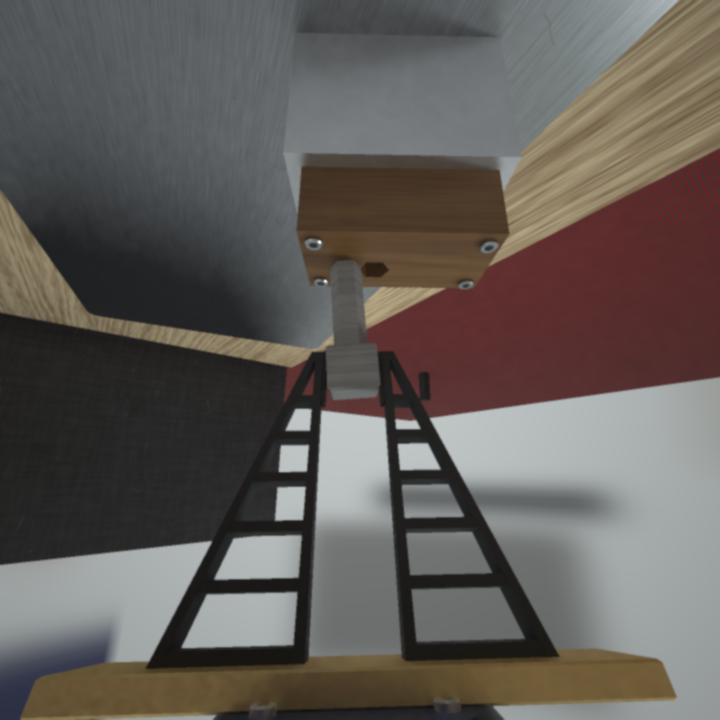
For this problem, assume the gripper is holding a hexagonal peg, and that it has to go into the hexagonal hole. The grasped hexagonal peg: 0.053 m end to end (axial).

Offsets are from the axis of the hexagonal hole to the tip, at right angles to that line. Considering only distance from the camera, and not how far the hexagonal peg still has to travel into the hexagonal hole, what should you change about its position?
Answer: Move it farther from the camera

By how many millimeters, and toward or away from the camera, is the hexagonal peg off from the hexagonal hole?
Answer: 4.1 mm toward the camera.

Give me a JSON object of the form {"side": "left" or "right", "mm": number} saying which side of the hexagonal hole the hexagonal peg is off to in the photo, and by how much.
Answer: {"side": "left", "mm": 11.9}

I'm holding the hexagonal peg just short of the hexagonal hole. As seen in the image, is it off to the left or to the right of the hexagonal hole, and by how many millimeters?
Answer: To the left, 11.9 mm

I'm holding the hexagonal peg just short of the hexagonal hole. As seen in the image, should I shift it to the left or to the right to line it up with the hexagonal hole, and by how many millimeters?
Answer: To the right, 11.9 mm

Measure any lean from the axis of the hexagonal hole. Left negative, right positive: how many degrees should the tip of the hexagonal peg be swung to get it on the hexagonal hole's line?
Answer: 4.7°

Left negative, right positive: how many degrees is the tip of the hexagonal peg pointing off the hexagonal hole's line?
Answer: -4.7°
